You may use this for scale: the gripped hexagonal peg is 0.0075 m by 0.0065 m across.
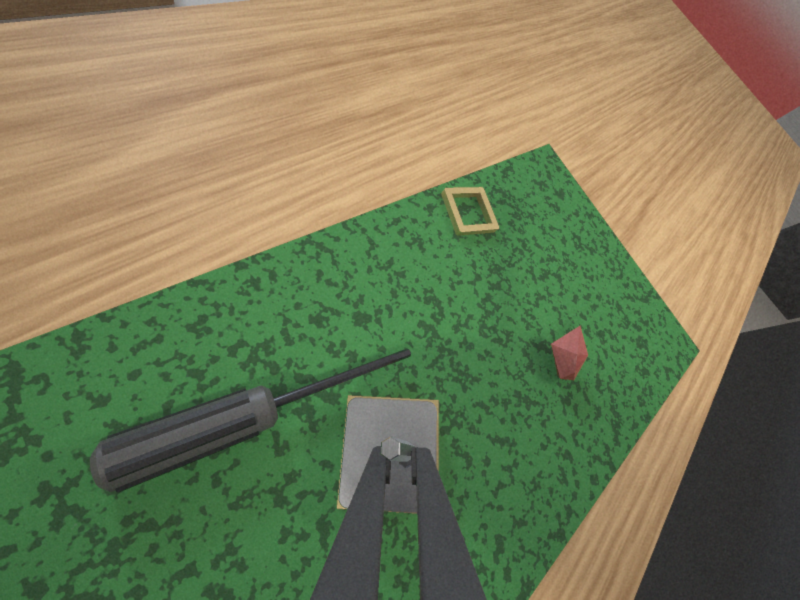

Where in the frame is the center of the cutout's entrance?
(406, 459)
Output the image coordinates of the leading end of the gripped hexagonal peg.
(407, 451)
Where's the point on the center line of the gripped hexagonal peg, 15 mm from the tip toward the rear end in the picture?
(399, 449)
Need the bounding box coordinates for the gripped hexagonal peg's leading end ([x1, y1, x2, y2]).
[399, 441, 415, 460]
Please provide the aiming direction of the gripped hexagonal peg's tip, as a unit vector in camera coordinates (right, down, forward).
[0.23, 0.41, 0.88]
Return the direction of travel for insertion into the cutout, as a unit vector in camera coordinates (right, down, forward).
[0.02, 0.38, 0.93]
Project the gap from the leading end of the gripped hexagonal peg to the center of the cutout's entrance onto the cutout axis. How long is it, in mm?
Can't tell exactly when looking along the axis: roughly 20 to 39 mm. A side view would help.
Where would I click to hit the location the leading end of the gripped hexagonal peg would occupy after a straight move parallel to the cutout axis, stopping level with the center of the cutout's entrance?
(406, 449)
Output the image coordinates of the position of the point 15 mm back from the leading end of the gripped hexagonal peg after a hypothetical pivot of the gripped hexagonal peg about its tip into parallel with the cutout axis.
(408, 452)
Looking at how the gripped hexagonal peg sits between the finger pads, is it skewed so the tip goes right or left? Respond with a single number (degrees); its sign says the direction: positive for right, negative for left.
12
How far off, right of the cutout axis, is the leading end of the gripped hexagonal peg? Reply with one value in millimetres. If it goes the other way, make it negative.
0.1
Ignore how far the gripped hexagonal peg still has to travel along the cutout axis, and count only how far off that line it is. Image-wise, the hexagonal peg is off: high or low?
High
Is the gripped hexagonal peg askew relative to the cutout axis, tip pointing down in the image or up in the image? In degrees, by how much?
3° down
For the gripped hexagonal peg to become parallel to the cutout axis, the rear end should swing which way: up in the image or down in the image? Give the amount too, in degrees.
3° down
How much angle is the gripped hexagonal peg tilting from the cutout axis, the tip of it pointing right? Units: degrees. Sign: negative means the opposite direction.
12
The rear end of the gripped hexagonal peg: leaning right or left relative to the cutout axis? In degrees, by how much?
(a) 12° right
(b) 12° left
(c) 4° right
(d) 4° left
b
